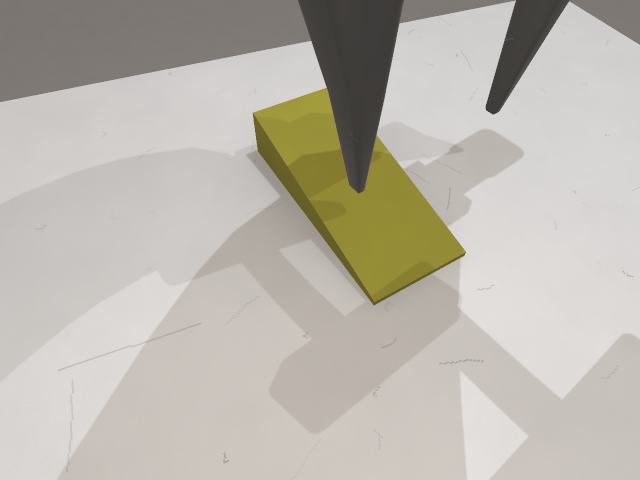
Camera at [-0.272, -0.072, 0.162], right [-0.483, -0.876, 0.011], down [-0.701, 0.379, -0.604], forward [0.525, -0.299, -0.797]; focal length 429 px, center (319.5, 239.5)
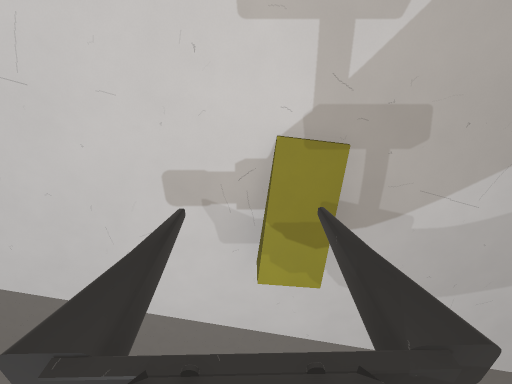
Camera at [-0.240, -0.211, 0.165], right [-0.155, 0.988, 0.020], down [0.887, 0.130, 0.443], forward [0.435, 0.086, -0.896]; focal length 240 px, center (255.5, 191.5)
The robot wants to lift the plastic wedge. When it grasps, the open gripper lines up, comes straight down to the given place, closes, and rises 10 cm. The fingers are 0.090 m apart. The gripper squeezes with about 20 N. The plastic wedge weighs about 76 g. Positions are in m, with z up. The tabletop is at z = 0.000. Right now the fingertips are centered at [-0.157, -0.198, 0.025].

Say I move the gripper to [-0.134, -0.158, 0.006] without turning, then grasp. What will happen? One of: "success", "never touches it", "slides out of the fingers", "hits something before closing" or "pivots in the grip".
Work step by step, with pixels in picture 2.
Open fingertips: [240, 230] and [352, 229]
Their height above the table: 0.006 m
Way in: clear.
The fingers overlap it by 0.013 m from their tips.
Width at the pads: 0.052 m
Once gripped, the pads press on it about 5° from head-on.
Weight: about 76 g
Center of mass: [295, 231], 0.000 m horizontally from the middle of where it's gripped
The pads can hold that.
Answer: success

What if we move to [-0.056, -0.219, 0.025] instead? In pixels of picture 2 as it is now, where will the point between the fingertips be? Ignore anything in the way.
[210, 308]

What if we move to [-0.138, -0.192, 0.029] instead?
[256, 238]

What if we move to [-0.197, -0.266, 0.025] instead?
[146, 138]

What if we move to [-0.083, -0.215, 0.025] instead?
[217, 286]

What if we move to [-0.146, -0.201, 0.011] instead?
[245, 213]
